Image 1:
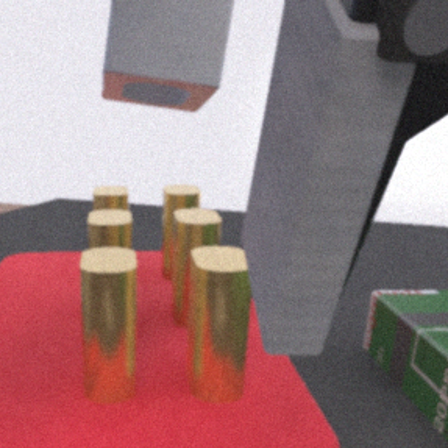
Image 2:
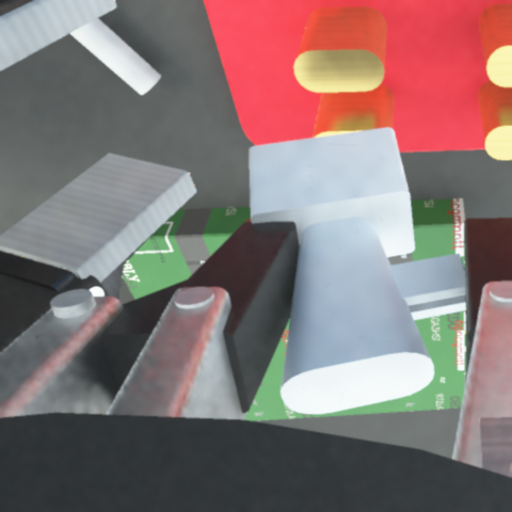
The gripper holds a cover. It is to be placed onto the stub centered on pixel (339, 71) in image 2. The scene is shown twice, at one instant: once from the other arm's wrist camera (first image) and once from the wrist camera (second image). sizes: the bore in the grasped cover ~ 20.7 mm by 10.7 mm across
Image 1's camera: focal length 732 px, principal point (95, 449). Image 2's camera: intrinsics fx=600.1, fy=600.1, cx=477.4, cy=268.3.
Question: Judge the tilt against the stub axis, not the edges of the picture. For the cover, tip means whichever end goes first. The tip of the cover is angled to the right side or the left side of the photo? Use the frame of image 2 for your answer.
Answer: It is angled to the left side.
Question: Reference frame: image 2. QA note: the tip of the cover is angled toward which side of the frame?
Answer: Left
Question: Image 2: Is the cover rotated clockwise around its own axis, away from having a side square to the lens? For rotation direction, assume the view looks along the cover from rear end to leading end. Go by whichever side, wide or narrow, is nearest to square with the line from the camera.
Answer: no
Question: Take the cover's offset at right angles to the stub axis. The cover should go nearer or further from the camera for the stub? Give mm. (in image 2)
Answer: Nearer, 7.7 mm.
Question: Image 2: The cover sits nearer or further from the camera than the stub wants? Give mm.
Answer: Further, 7.7 mm.
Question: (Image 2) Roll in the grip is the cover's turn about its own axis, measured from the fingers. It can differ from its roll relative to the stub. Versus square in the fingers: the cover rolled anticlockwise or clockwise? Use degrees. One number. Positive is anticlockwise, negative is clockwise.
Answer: -1
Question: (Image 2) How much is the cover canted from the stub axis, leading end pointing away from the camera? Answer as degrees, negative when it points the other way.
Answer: -5
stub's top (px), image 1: (108, 259)
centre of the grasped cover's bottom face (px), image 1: (154, 94)
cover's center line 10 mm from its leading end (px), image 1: (164, 26)
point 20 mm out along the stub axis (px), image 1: (107, 140)
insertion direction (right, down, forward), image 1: [0.02, 0.89, 0.46]
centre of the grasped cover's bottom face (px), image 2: (329, 169)
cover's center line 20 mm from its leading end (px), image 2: (340, 243)
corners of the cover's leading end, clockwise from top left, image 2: (247, 145), (393, 125), (400, 189), (270, 209)
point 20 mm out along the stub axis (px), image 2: (331, 117)
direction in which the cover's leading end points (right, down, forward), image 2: [-0.24, -0.78, 0.58]
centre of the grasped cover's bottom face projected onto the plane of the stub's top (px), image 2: (340, 102)
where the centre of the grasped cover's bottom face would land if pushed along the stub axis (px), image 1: (151, 259)
